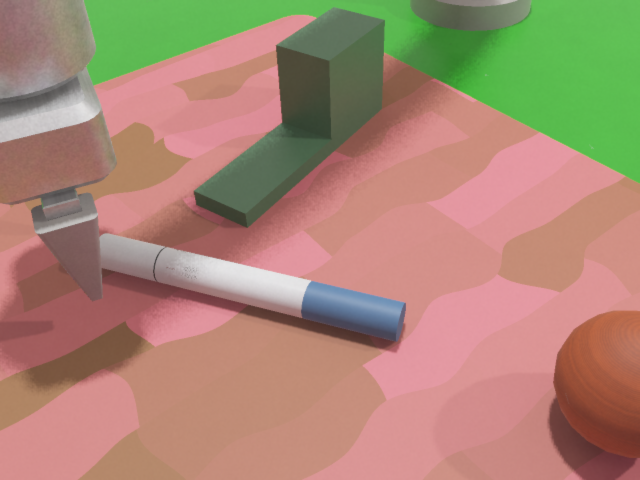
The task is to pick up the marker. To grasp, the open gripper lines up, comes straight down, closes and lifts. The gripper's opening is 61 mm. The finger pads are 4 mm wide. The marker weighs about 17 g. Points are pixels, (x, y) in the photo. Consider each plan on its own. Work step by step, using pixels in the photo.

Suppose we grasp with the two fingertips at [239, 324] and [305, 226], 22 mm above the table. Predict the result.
Way in: clear.
Between the pads: nothing. They close 6 mm short of it.
Answer: The fingers miss it, and close on air.

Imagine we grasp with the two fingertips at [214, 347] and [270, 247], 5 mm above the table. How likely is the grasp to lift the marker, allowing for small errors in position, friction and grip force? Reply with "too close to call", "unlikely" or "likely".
Way in: clear.
The fingers overlap it by 11 mm from their tips.
Width at the pads: 15 mm
Once gripped, the pads press on it head-on.
Weight: about 17 g
Center of mass: [243, 284], 1 mm horizontally from the middle of where it's gripped
The pads can hold that.
Answer: likely
